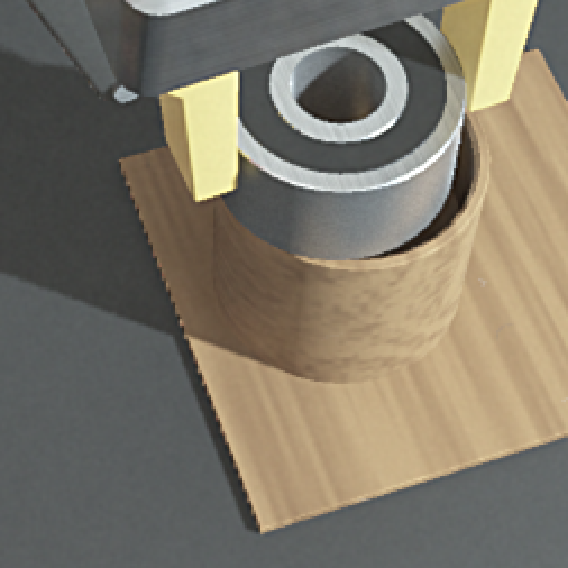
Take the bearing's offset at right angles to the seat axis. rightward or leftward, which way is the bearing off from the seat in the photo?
leftward
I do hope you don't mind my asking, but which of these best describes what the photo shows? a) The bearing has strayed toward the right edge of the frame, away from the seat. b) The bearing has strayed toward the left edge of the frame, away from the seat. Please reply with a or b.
b
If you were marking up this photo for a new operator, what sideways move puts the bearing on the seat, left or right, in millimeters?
Right, 3.8 mm
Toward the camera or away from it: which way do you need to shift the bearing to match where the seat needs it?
Away
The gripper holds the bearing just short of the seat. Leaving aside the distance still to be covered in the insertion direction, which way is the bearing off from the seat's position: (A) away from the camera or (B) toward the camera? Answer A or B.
B
